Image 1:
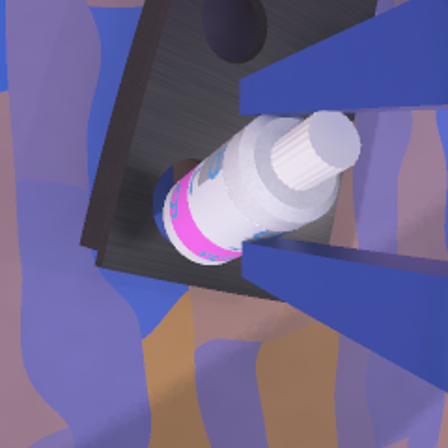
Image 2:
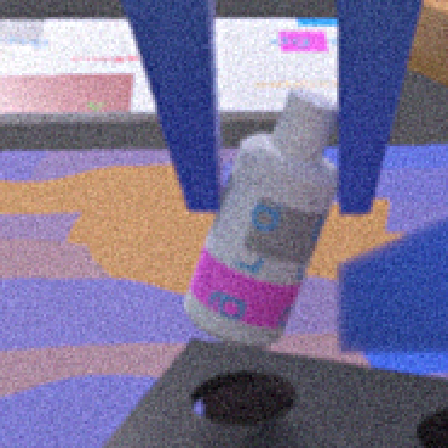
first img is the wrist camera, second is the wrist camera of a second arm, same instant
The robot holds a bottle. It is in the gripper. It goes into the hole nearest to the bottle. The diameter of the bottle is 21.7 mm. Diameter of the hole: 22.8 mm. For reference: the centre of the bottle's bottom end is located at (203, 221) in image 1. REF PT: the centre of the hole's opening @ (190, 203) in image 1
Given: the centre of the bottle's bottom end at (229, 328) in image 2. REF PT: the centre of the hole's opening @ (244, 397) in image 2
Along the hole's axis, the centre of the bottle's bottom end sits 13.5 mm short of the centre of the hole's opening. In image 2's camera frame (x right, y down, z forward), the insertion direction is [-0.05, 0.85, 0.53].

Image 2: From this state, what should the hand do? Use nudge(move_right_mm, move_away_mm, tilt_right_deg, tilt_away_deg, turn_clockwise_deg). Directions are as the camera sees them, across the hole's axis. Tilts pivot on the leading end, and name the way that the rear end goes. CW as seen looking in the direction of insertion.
nudge(2.4, -6.0, -22, -7, 0)
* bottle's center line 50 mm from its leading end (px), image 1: (325, 144)
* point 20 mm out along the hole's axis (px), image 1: (239, 209)
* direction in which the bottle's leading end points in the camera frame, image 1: [-0.56, 0.33, 0.77]
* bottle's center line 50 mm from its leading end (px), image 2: (310, 112)
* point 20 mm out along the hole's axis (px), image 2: (240, 315)
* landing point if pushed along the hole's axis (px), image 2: (232, 383)
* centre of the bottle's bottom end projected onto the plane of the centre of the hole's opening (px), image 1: (172, 216)
